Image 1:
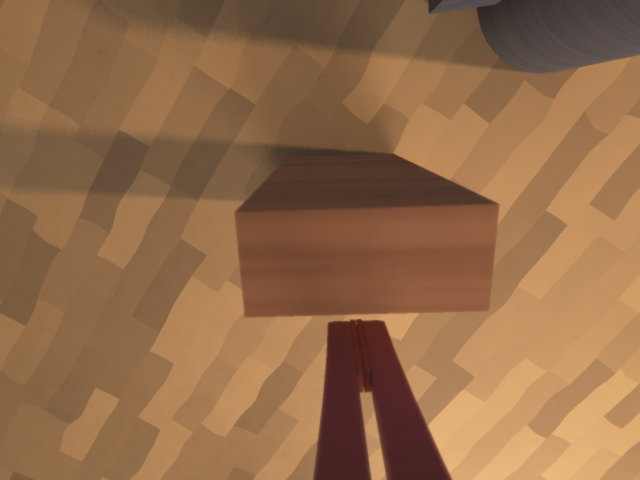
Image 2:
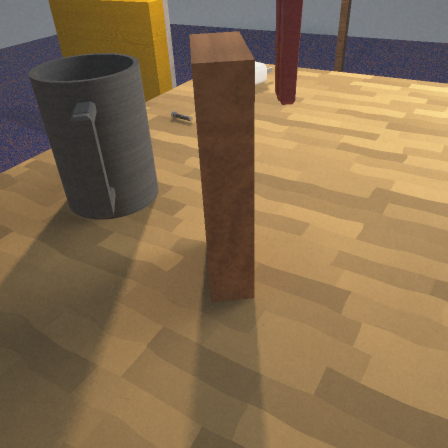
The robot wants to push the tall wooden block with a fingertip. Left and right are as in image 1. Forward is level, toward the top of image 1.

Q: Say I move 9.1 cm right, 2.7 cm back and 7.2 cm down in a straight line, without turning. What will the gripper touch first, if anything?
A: Nothing
